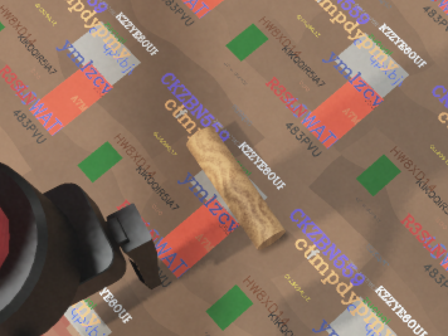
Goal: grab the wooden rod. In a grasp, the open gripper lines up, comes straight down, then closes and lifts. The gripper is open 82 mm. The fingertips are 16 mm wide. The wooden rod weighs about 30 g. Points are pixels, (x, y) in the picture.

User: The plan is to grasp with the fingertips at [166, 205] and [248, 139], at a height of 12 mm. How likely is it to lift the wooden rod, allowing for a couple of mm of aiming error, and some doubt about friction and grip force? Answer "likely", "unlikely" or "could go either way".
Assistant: likely
